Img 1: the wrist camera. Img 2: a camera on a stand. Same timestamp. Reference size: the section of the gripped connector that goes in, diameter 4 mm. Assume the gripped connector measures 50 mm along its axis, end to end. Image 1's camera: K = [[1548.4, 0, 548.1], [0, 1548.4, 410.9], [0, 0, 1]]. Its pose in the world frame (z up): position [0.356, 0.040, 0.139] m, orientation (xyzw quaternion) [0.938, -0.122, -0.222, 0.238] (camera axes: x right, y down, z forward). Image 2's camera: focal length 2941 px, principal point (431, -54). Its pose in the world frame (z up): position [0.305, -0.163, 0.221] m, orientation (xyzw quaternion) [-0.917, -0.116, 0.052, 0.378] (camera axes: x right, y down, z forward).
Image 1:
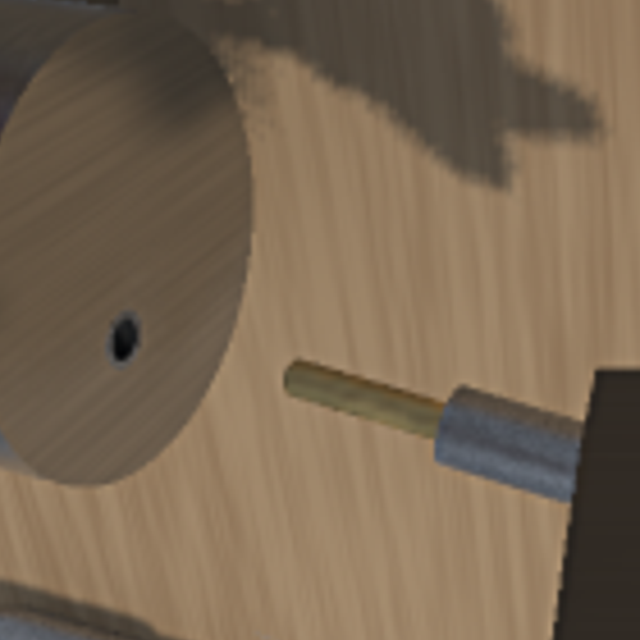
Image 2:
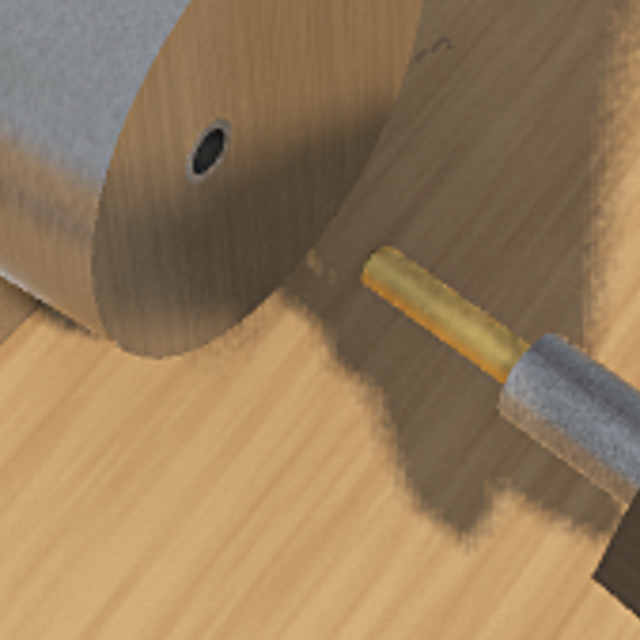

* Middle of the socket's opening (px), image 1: (124, 339)
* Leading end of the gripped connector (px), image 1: (289, 375)
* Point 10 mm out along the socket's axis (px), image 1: (207, 357)
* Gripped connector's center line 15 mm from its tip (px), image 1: (423, 416)
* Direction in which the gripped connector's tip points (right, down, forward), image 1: [-0.93, -0.28, 0.23]
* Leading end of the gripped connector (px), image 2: (372, 261)
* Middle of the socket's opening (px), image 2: (208, 151)
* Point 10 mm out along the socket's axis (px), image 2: (297, 201)
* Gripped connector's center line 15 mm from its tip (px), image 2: (504, 355)
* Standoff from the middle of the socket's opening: 18.8 mm
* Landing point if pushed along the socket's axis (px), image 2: (202, 165)
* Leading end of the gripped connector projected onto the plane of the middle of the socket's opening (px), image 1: (131, 342)

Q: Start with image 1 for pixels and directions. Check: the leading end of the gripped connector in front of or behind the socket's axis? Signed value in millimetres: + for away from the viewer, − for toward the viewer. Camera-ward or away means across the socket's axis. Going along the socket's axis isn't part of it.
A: 1.4

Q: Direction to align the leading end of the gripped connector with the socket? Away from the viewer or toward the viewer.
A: Toward

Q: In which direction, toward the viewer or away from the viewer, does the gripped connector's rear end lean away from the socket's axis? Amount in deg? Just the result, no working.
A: Away, 4°
